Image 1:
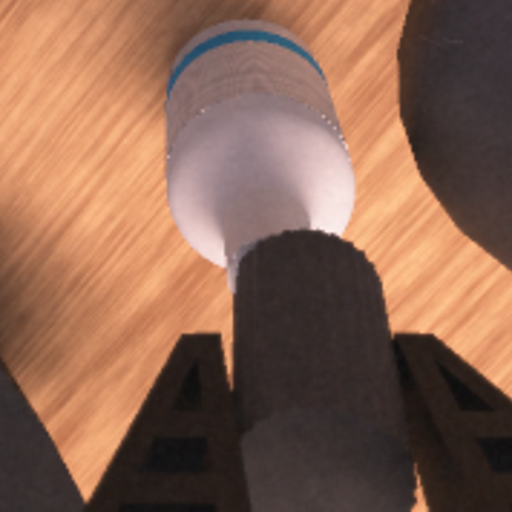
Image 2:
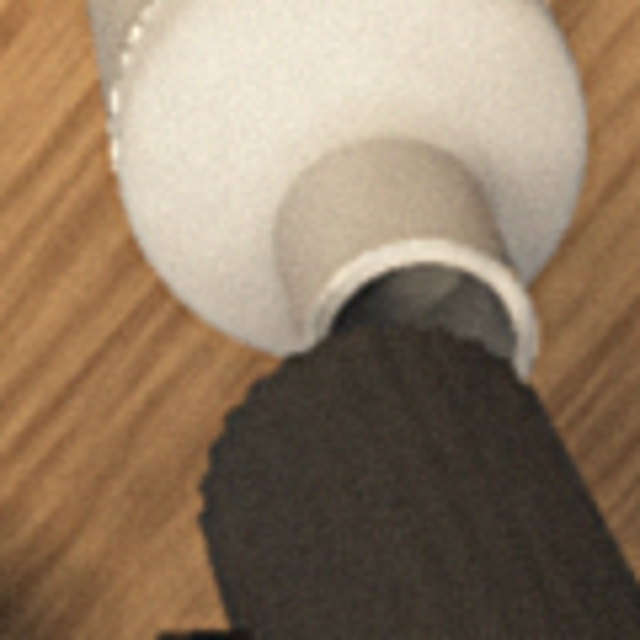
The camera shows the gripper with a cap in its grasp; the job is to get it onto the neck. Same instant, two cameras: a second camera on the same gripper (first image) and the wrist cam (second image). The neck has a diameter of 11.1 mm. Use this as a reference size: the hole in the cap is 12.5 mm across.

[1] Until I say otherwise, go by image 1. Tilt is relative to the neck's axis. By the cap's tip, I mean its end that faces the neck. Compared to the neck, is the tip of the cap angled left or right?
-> Right.
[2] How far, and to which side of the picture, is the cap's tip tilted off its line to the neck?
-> 5° to the right
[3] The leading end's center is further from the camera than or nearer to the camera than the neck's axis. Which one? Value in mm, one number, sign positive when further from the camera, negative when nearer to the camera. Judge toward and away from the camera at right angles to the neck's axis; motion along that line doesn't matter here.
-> -2
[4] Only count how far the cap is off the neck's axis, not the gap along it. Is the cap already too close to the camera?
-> Yes
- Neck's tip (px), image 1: (273, 276)
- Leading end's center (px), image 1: (307, 292)
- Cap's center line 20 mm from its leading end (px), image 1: (318, 440)
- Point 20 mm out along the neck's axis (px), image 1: (294, 412)
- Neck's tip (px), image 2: (420, 347)
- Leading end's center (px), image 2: (378, 485)
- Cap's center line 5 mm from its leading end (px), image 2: (410, 562)
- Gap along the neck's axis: 6 mm
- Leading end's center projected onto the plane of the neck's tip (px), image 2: (353, 400)
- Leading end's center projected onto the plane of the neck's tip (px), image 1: (301, 257)
